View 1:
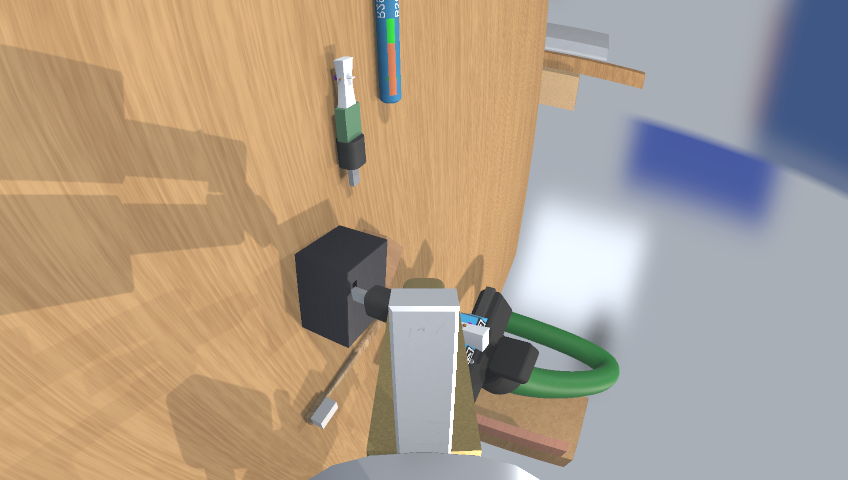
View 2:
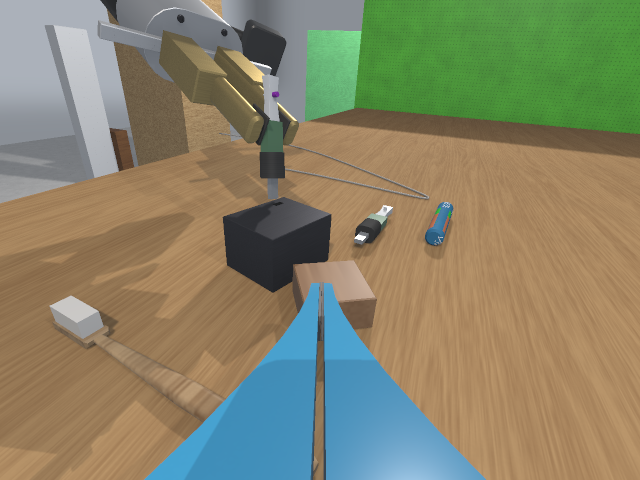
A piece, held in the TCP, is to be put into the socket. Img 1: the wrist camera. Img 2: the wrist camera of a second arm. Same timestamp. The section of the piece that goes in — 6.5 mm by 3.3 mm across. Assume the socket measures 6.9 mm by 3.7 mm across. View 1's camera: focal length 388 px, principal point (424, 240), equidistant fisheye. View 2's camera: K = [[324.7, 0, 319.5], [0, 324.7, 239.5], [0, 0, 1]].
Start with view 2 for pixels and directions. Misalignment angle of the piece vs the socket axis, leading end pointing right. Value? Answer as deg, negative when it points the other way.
0.7
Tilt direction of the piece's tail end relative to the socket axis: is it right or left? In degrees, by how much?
0.7° left
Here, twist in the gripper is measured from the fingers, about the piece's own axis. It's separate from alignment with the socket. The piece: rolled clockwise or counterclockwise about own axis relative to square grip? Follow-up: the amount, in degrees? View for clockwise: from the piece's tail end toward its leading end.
Unclear from this view: somewhere between 1.0° clockwise and 42.0° counterclockwise. I'd look again from closer, or from another side.
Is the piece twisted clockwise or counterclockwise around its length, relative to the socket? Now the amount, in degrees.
Can't tell exactly from this view: probably between 31.0° clockwise and 11.0° counterclockwise. I'd look again from closer, or from another side.
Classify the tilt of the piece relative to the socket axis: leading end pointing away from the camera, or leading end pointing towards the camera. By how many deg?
14.0° towards
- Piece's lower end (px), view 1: (354, 293)
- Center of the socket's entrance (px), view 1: (354, 287)
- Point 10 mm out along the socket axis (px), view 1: (371, 293)
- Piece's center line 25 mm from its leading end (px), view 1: (391, 307)
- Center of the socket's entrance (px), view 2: (278, 203)
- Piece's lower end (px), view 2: (273, 198)
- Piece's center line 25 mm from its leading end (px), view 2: (272, 160)
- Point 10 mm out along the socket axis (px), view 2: (278, 189)
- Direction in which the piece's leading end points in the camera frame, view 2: [-0.01, 0.97, 0.23]
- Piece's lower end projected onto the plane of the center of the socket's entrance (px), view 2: (273, 202)
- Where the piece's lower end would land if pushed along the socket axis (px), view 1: (350, 291)
